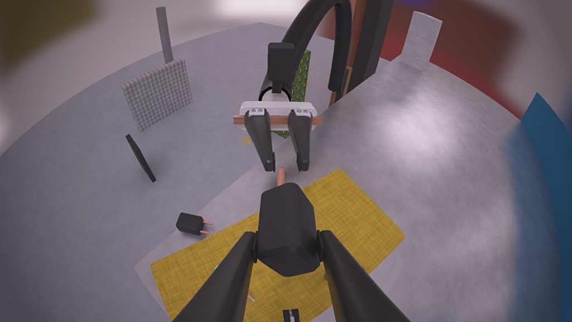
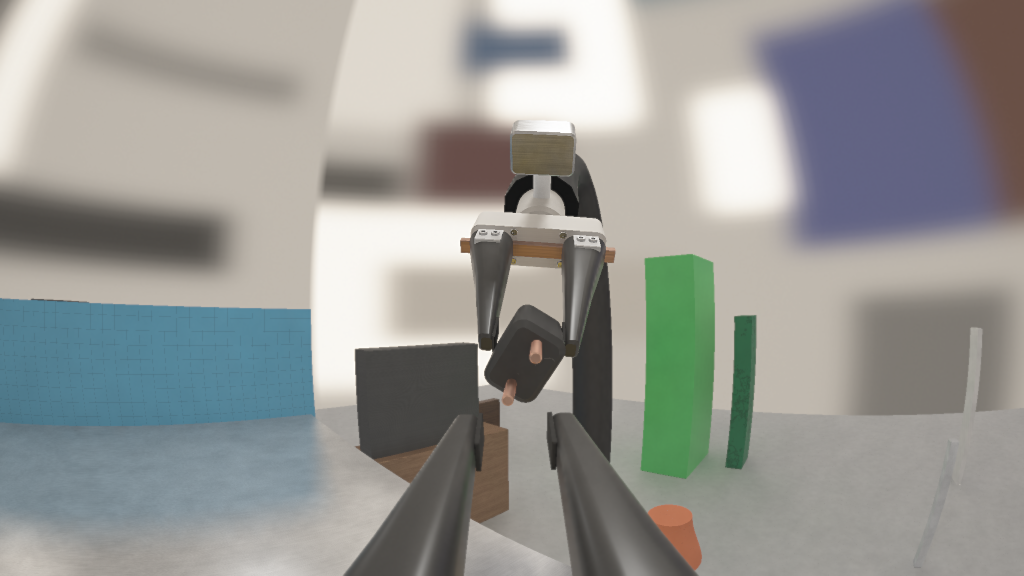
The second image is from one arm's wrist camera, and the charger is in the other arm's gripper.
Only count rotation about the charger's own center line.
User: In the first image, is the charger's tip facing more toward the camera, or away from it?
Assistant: away
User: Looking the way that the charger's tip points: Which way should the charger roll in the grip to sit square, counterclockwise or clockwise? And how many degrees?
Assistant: clockwise, 27°
